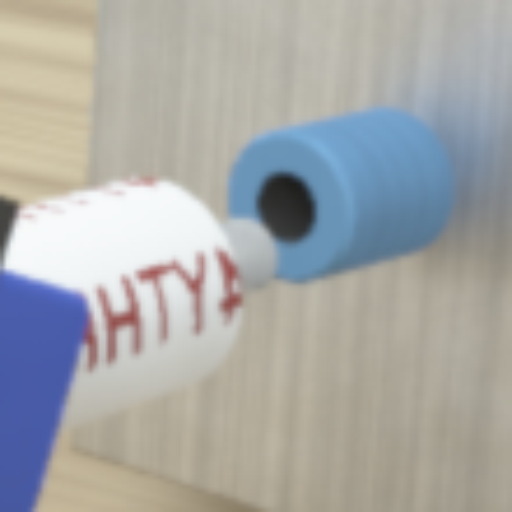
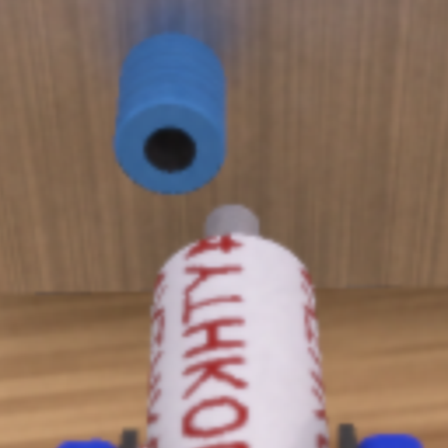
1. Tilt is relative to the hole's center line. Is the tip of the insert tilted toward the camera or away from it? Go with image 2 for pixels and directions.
toward
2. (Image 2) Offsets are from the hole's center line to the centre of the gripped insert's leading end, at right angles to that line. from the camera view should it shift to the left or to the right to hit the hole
to the left
